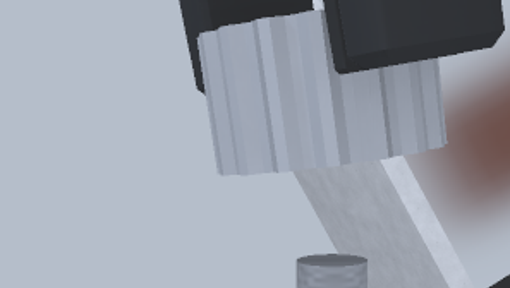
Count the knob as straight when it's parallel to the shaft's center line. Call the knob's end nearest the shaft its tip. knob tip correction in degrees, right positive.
-7
